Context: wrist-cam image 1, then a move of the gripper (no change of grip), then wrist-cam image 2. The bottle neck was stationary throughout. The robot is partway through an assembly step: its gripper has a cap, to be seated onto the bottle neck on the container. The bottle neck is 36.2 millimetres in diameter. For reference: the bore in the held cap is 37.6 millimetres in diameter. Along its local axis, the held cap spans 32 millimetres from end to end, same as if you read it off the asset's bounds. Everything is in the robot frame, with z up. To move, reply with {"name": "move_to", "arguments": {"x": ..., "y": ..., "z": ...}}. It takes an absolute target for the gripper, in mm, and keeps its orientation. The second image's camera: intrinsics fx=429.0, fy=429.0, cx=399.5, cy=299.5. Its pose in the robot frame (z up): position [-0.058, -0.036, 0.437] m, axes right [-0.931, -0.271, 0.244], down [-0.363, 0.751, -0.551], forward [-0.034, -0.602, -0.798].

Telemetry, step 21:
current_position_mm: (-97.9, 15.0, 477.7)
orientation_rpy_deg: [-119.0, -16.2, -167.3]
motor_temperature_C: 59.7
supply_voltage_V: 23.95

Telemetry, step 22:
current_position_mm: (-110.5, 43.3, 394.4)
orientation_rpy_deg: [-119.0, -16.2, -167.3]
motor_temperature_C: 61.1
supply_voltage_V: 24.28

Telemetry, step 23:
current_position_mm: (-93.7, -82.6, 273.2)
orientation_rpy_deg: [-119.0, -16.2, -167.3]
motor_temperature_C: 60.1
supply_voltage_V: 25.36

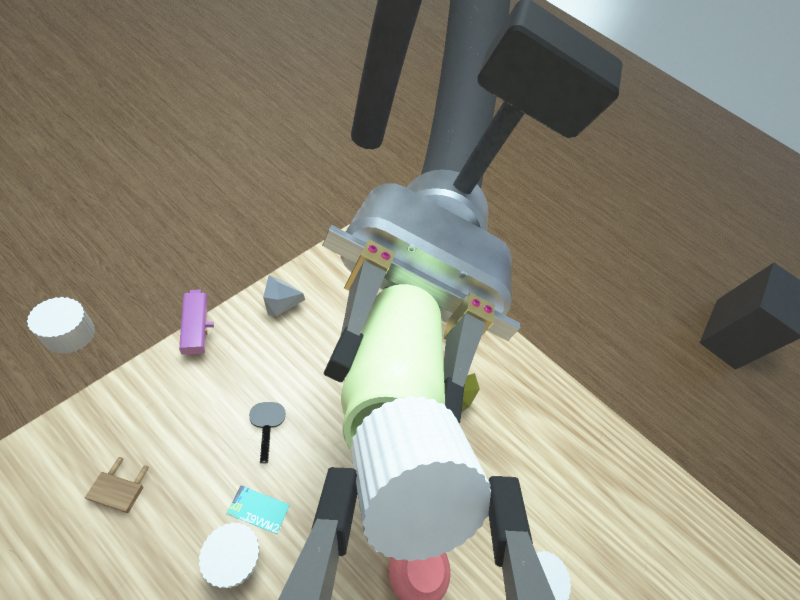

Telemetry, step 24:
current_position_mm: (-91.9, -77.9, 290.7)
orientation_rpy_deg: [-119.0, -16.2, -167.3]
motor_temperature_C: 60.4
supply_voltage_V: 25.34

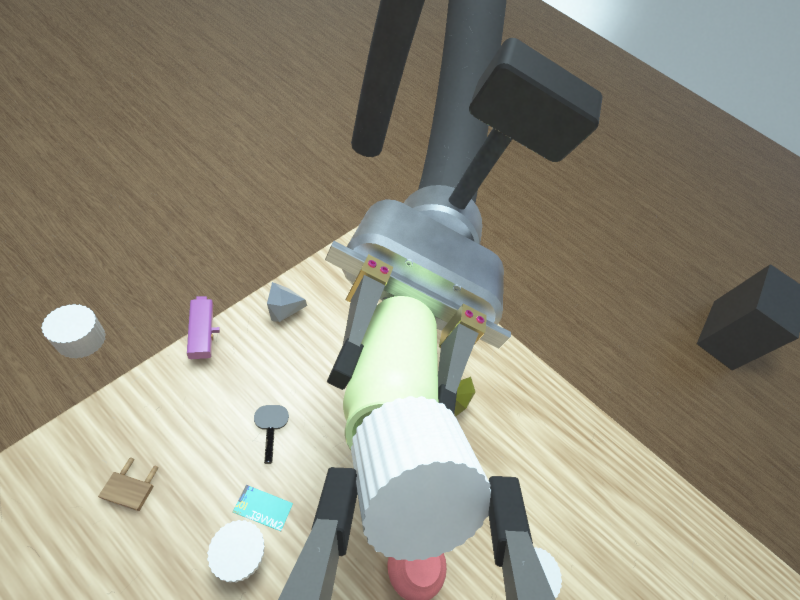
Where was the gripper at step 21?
(-97.9, 15.0, 477.7)
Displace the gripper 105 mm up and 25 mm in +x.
{"name": "move_to", "arguments": {"x": -66.9, "y": -77.9, "z": 395.7}}
